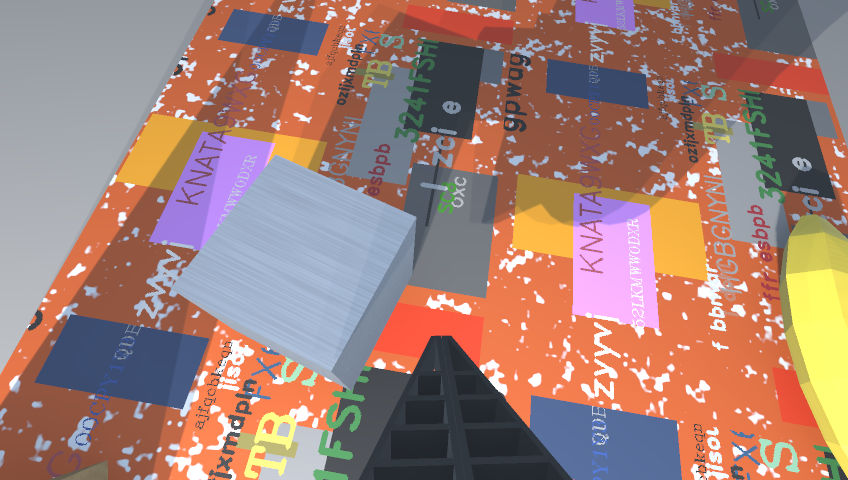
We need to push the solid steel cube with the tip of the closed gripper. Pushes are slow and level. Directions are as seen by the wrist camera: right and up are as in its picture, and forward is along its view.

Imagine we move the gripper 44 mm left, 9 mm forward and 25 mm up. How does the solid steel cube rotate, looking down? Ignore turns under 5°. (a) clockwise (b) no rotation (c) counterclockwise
b

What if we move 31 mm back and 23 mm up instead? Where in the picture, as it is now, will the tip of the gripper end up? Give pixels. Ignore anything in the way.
(445, 290)

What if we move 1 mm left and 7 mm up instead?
(437, 330)

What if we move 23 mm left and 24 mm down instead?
(368, 428)

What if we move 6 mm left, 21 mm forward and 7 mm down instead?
(422, 356)
